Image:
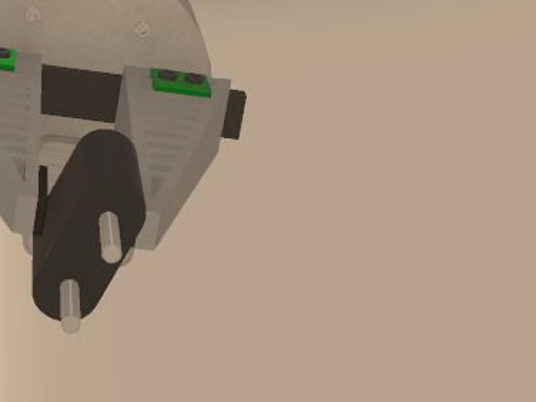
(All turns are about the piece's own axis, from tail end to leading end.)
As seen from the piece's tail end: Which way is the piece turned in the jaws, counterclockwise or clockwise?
Counterclockwise
